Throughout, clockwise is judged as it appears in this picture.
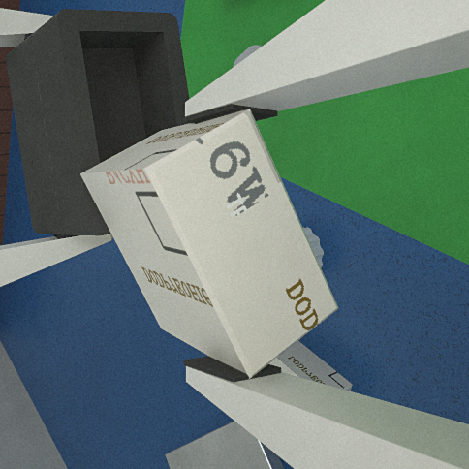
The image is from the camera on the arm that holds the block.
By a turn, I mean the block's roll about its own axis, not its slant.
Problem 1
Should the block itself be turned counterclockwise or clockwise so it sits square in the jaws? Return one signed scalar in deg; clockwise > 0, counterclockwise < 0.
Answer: 30
